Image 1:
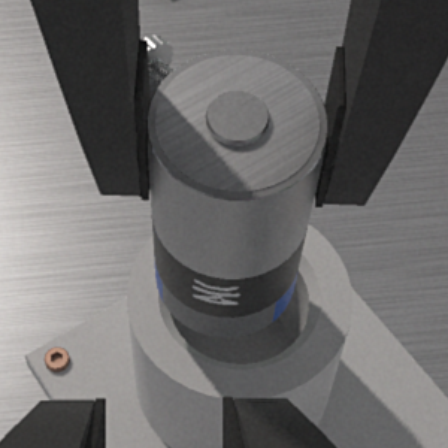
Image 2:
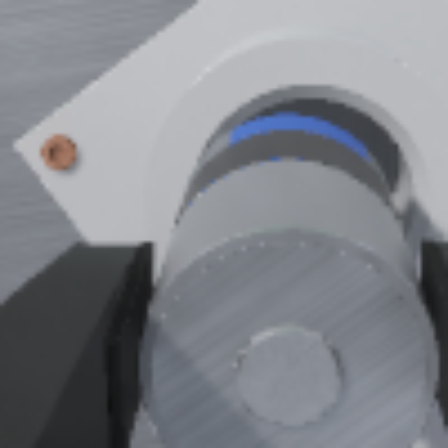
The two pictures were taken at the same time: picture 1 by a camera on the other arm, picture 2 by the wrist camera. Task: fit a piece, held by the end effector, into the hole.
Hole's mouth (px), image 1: (239, 295)
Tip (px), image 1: (225, 273)
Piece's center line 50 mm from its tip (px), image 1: (237, 120)
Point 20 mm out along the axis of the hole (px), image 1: (244, 240)
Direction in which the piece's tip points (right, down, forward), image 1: [0.01, 0.47, 0.88]
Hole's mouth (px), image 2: (310, 204)
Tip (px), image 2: (287, 218)
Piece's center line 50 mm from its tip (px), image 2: (288, 373)
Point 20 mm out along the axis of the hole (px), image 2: (313, 237)
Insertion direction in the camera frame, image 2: [-0.01, -0.06, 1.00]
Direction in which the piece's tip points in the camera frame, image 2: [-0.02, -0.13, 0.99]
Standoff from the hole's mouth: 0.82 cm
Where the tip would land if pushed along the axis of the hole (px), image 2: (287, 205)
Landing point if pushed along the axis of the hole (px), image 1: (224, 294)

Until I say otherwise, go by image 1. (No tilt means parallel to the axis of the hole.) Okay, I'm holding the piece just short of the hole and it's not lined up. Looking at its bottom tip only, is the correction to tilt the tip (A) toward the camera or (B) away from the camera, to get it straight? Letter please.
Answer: A

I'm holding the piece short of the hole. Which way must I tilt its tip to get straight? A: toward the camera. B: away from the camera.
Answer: A

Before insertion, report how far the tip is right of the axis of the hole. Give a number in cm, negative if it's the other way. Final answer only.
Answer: -0.30

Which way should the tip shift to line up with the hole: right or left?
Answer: Right

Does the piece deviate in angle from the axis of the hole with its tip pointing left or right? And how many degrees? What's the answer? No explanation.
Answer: 0 degrees

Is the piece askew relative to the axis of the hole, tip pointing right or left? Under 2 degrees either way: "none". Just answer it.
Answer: none

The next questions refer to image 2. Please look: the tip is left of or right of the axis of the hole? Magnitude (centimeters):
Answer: Left, 0.30 cm

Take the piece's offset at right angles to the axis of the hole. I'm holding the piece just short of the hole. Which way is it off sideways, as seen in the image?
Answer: Left.
